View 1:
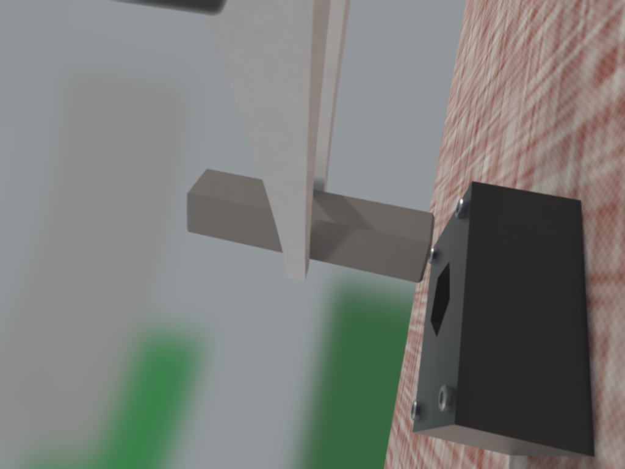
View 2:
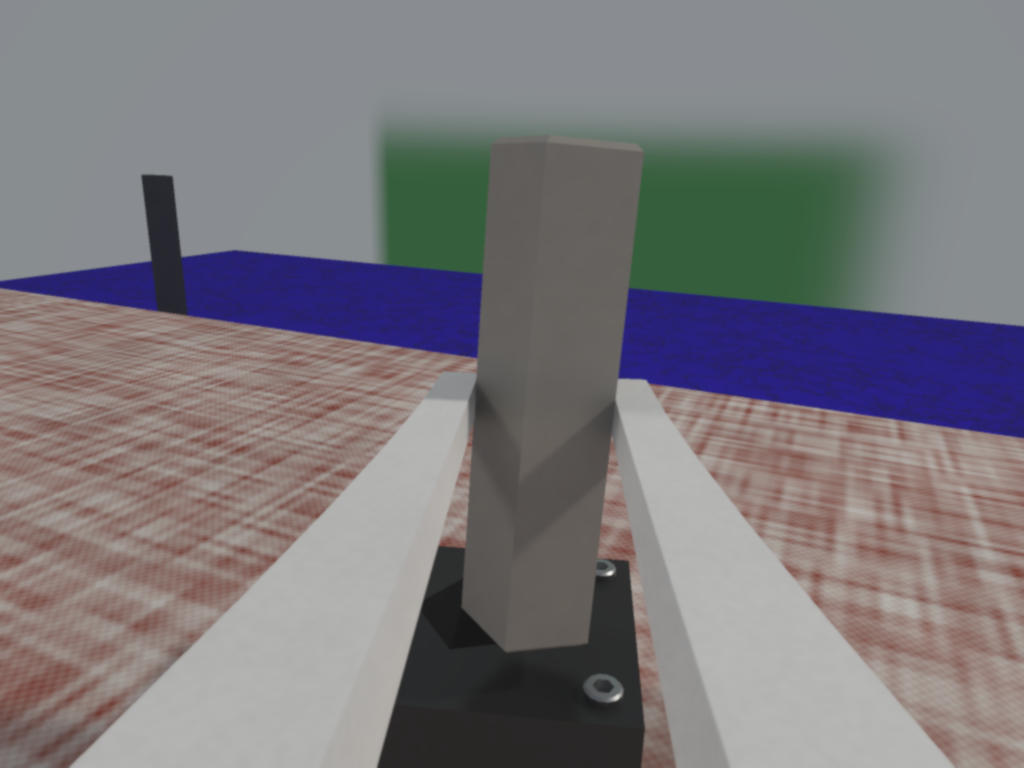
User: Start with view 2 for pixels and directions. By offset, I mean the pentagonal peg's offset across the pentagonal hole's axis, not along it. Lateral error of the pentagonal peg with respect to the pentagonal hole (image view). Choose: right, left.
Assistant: Right
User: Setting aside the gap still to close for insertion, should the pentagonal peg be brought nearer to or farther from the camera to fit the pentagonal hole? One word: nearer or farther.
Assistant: farther
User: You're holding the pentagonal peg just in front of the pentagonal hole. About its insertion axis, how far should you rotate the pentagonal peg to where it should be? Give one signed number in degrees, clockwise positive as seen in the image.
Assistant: +3°
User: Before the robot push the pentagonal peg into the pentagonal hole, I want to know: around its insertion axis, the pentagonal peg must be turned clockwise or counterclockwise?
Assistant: Clockwise
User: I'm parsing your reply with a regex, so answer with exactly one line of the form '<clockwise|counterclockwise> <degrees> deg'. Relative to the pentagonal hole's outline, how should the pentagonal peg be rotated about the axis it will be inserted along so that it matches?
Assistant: clockwise 3 deg
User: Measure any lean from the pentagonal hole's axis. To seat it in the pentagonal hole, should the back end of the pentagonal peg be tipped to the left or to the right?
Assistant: left
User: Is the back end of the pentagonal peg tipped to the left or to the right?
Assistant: right
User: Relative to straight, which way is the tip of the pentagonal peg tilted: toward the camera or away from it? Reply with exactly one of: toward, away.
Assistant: toward
